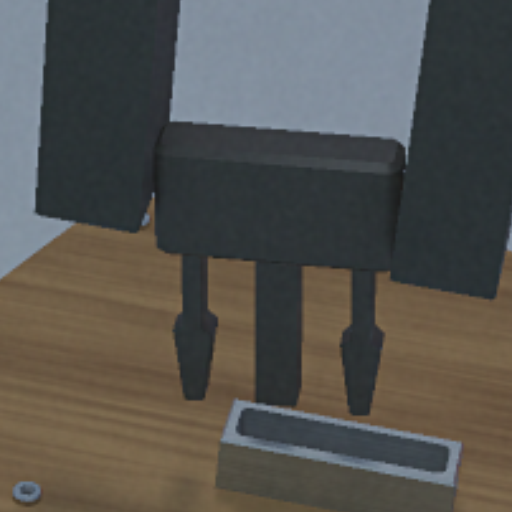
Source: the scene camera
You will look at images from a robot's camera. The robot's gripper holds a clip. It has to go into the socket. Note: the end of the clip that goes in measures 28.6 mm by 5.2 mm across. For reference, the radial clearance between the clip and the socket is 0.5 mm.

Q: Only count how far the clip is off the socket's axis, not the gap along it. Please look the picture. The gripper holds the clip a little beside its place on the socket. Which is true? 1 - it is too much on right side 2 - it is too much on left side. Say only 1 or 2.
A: 2

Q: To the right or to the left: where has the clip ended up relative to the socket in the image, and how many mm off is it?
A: To the left, 9.6 mm

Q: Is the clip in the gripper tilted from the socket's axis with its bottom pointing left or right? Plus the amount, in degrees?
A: 5 degrees right

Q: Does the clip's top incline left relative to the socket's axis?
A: yes

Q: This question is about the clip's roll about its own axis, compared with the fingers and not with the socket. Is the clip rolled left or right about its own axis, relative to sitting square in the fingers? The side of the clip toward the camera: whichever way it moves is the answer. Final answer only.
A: right

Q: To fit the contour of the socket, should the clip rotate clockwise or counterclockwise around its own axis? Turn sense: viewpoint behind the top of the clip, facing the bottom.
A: clockwise

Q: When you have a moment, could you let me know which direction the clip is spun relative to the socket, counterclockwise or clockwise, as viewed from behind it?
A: Counterclockwise

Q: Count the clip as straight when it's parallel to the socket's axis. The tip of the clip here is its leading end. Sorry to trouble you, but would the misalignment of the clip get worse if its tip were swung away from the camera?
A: No

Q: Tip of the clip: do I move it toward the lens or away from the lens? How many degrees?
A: Away from the lens, 2°

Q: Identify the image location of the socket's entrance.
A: [342, 440]

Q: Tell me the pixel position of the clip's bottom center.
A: [278, 396]

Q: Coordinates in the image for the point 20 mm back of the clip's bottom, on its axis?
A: [278, 276]

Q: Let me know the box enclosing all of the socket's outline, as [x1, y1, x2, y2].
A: [233, 406, 451, 474]

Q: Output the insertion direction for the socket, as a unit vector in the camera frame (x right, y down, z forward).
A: [-0.09, 0.81, 0.58]

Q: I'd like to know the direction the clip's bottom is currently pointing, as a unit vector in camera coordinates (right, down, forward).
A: [0.00, 0.84, 0.55]

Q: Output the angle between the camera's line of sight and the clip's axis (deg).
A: 54

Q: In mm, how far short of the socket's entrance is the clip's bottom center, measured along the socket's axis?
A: 5.5 mm

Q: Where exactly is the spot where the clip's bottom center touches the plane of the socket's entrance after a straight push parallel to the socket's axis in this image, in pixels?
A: [275, 427]
